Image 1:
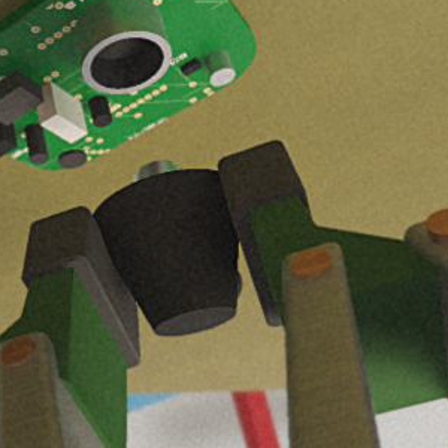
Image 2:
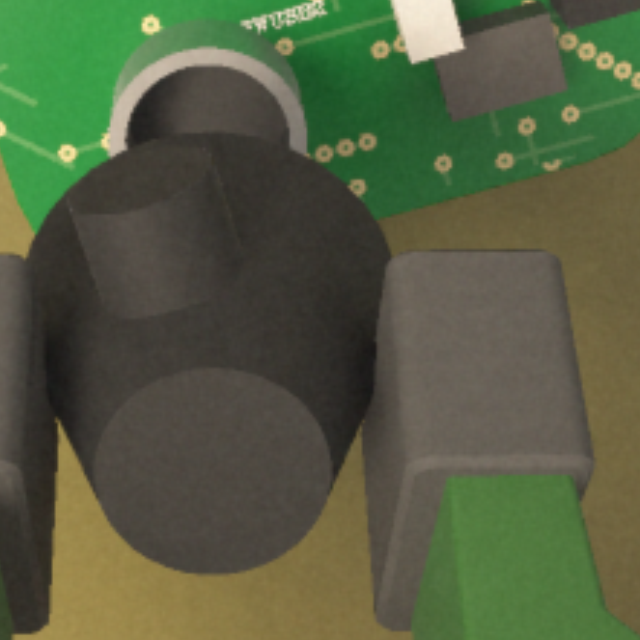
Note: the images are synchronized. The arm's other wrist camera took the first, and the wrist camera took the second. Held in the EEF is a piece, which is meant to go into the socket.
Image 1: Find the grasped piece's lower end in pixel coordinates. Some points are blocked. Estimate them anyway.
[156, 172]
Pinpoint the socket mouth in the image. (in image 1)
[127, 64]
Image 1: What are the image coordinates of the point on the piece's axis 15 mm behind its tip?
[175, 247]
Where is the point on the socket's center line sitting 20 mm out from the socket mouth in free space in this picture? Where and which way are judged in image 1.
[150, 151]
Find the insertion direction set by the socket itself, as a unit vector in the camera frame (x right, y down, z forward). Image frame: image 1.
[-0.22, -0.91, 0.35]
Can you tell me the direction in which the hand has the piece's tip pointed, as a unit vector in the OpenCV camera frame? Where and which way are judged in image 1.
[-0.21, -0.91, 0.35]
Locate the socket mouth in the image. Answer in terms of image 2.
[207, 142]
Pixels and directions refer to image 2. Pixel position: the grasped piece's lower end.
[208, 262]
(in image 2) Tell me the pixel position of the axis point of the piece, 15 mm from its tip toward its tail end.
[210, 359]
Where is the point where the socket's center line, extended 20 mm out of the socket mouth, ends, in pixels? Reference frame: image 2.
[209, 235]
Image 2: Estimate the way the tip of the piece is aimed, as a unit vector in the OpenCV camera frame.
[0.00, -0.31, 0.95]
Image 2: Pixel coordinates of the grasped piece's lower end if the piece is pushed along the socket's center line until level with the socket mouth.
[205, 145]
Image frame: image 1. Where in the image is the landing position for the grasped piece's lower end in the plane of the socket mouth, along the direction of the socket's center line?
[127, 63]
